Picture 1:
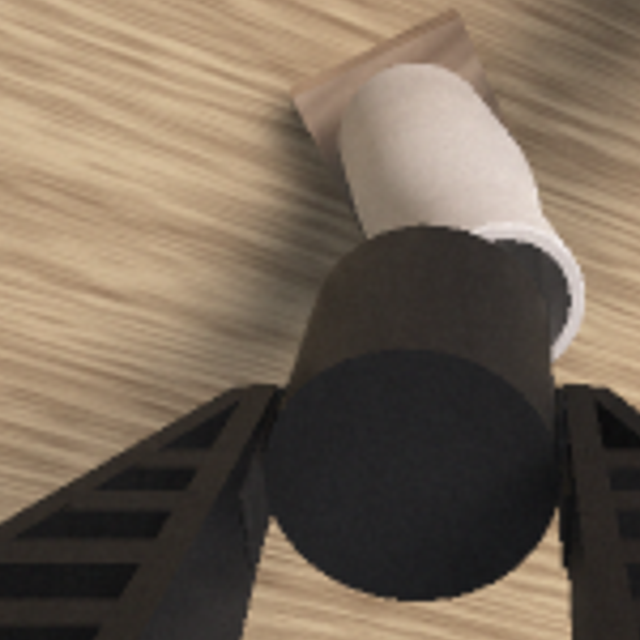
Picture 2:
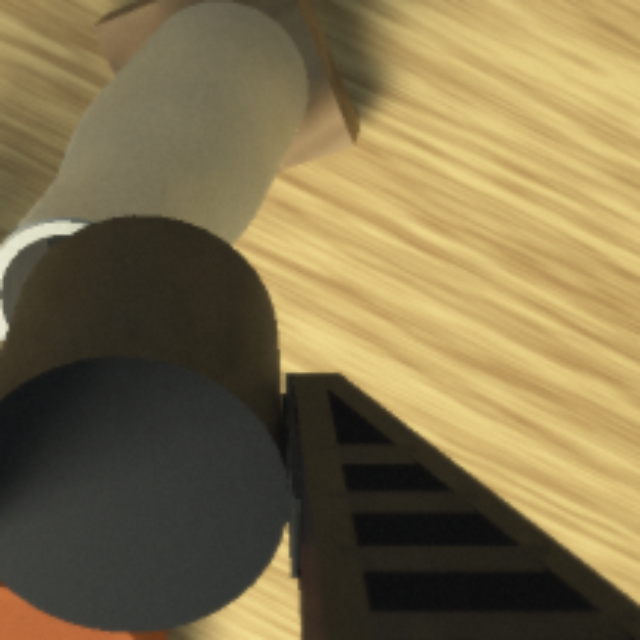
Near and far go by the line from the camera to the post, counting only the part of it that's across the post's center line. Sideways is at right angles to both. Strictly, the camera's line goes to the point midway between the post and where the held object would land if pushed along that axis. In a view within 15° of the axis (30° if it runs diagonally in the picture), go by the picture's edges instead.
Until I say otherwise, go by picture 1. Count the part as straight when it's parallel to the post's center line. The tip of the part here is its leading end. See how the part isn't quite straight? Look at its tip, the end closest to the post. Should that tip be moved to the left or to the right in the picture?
Left
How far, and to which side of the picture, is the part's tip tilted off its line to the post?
11° to the right
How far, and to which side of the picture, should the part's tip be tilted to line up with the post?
11° to the left
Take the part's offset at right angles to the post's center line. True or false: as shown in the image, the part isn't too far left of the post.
False
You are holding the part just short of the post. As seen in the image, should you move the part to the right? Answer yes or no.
Yes
